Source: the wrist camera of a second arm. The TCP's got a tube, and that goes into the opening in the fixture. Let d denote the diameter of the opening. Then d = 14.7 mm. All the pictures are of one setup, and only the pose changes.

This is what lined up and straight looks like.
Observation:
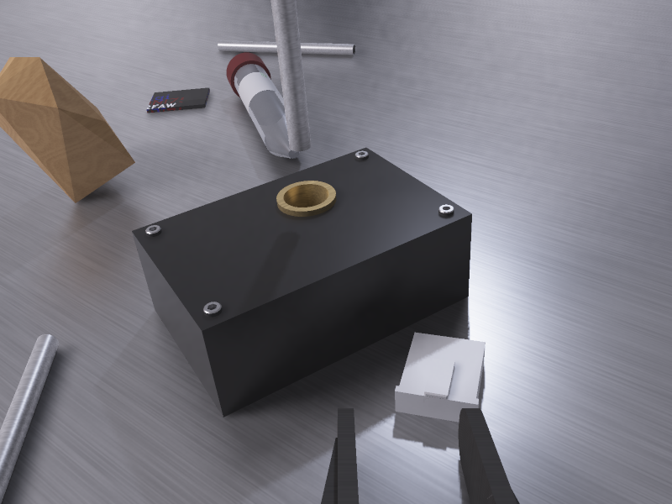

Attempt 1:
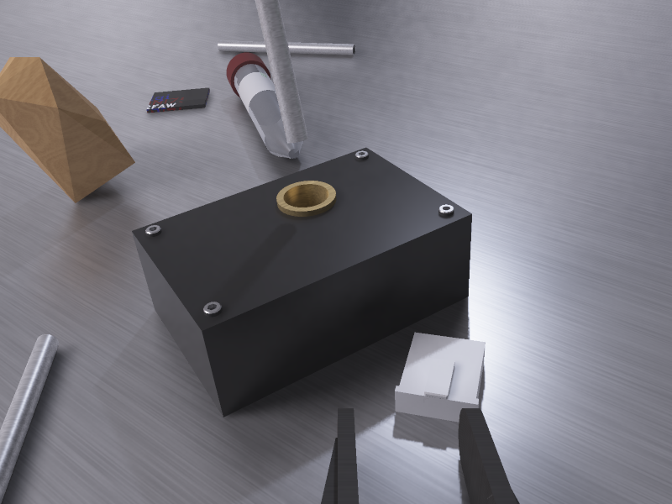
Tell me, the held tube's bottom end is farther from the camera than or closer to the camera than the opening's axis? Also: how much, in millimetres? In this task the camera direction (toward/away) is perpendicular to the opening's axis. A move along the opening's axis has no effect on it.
4.1 mm farther

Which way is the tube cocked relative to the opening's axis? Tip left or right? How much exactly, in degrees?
6 degrees right

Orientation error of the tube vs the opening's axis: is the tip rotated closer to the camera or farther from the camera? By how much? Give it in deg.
15 degrees closer
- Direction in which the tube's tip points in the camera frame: [0.20, 0.92, 0.34]
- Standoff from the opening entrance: 17.7 mm

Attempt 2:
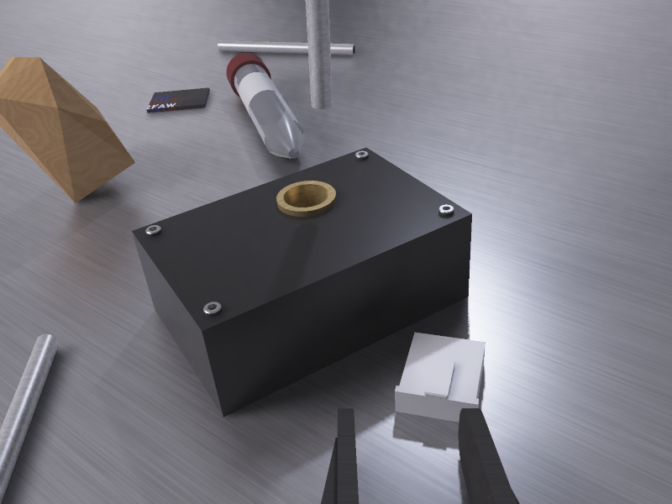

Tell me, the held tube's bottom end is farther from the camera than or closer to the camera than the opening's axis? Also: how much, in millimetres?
11.7 mm farther

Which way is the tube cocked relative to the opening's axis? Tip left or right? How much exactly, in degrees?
3 degrees left

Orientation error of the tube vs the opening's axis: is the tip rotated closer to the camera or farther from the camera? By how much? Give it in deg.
1 degree closer
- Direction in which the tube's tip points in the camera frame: [0.04, 0.83, 0.56]
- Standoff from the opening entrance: 25.3 mm

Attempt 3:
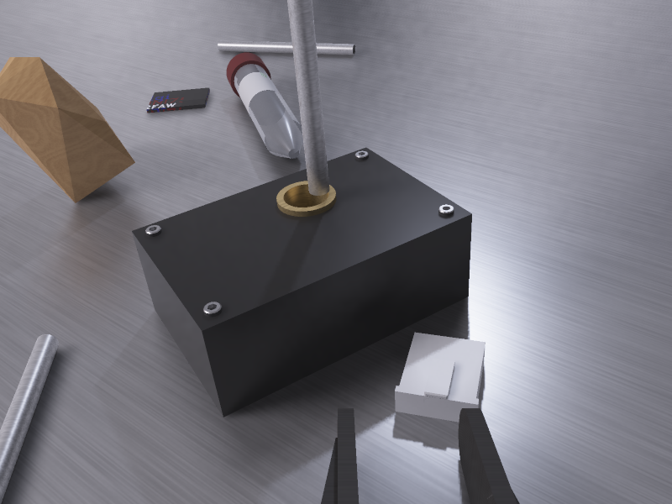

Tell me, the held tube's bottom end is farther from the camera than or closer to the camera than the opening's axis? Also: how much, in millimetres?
0.6 mm farther

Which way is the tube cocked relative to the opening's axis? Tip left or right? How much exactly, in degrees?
0 degrees

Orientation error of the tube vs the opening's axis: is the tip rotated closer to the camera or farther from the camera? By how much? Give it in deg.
0 degrees
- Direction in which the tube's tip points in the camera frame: [0.08, 0.82, 0.57]
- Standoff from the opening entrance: 1.0 mm

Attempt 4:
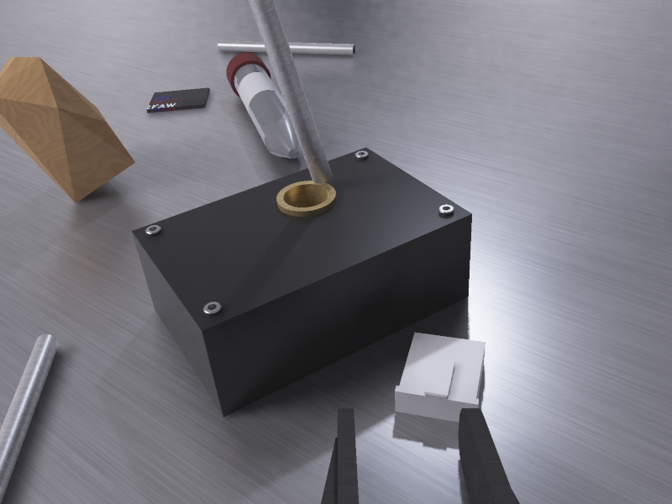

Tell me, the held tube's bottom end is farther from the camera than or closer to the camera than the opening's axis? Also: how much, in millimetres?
6.5 mm farther

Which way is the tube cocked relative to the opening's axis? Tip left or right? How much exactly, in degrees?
12 degrees right

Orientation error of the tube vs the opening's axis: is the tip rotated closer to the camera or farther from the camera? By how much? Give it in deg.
2 degrees farther
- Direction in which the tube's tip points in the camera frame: [0.27, 0.76, 0.59]
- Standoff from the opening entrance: 2.3 mm

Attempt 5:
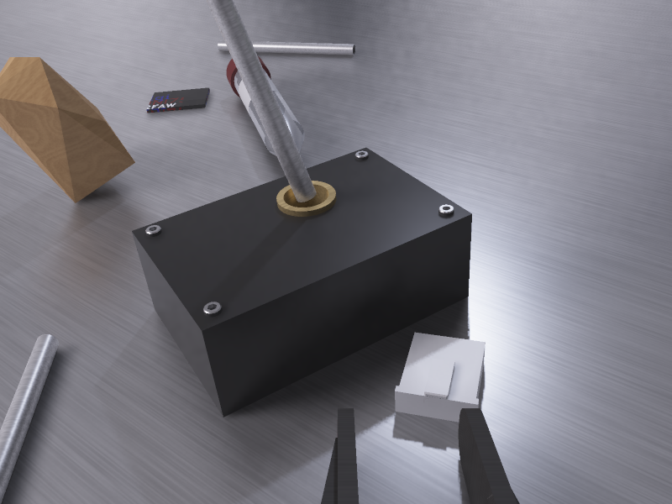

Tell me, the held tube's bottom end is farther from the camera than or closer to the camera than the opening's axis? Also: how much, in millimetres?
2.2 mm closer

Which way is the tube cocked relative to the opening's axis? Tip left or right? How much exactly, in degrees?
15 degrees right

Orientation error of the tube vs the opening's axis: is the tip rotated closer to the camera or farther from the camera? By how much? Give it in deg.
3 degrees closer
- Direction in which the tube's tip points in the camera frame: [0.34, 0.78, 0.52]
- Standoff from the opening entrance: 1.1 mm

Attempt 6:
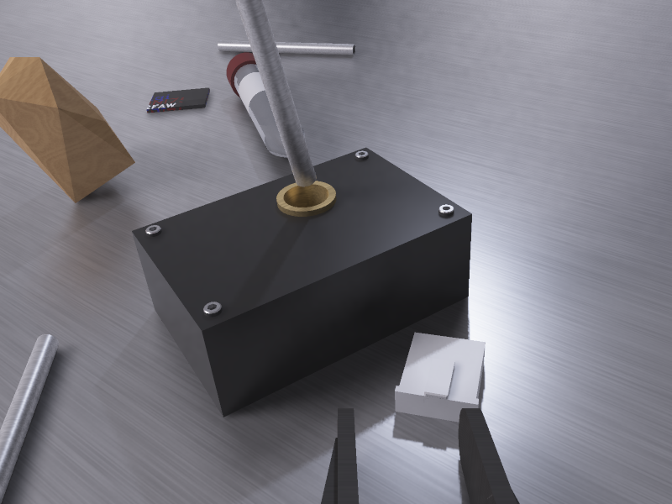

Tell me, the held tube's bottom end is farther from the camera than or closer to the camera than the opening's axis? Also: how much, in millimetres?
0.1 mm farther

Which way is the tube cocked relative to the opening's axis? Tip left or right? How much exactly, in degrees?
9 degrees right

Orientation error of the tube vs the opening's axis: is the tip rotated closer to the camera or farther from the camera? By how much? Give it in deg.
9 degrees farther
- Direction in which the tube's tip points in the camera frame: [0.22, 0.70, 0.68]
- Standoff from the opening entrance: 5.6 mm

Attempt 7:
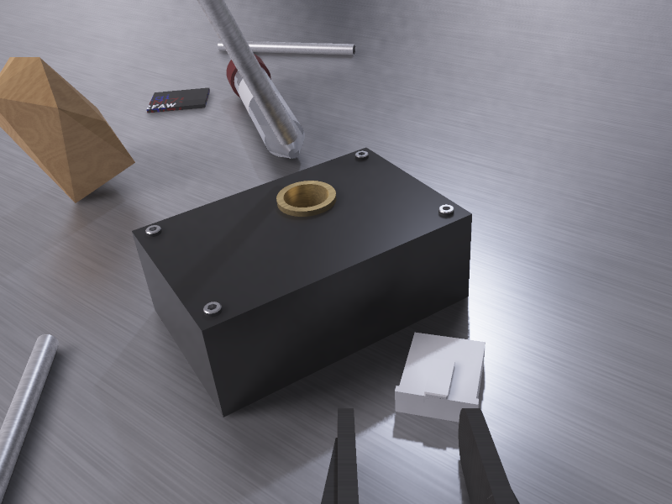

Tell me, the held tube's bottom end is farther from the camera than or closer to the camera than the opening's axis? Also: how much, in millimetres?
21.3 mm farther

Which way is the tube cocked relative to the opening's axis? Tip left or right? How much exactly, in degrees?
19 degrees right

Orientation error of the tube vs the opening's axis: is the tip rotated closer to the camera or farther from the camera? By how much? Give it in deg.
11 degrees farther
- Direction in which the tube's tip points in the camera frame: [0.37, 0.62, 0.69]
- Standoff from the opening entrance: 10.5 mm
